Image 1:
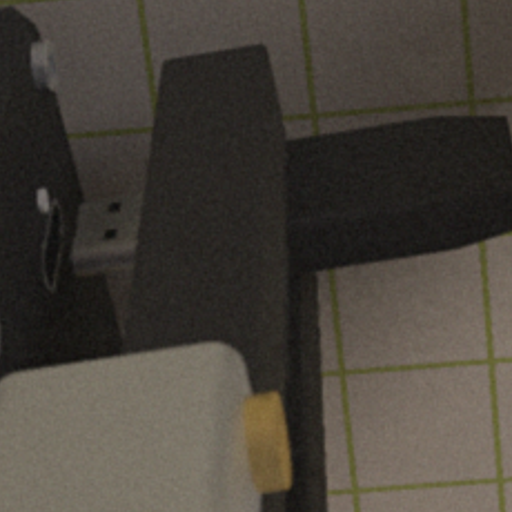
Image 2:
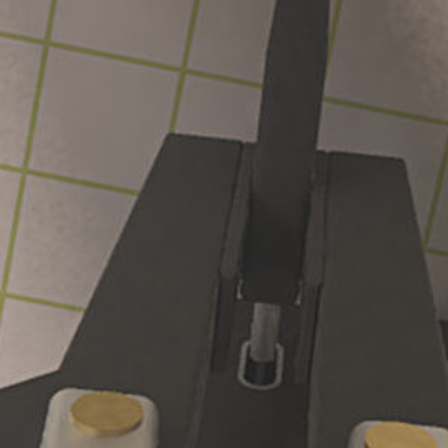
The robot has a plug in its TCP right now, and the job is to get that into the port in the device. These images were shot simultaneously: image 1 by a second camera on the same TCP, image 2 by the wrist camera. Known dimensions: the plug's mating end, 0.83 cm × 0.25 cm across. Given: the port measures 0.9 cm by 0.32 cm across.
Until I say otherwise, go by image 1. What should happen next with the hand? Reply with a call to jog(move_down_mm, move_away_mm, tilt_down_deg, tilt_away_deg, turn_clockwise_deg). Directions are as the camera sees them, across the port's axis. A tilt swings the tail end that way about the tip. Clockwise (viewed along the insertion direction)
jog(0.1, -0.2, 0, 0, 0)
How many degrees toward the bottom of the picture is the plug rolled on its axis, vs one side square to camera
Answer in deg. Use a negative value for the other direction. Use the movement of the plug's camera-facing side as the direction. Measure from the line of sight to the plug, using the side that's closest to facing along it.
35
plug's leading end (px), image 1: (77, 239)
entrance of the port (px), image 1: (52, 244)
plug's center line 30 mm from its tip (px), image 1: (428, 183)
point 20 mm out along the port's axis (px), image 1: (285, 207)
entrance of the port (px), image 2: (261, 363)
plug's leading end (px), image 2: (263, 343)
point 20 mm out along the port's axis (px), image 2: (282, 174)
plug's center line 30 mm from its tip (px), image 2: (297, 53)
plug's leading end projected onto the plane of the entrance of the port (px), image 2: (261, 362)
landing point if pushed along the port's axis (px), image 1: (53, 243)
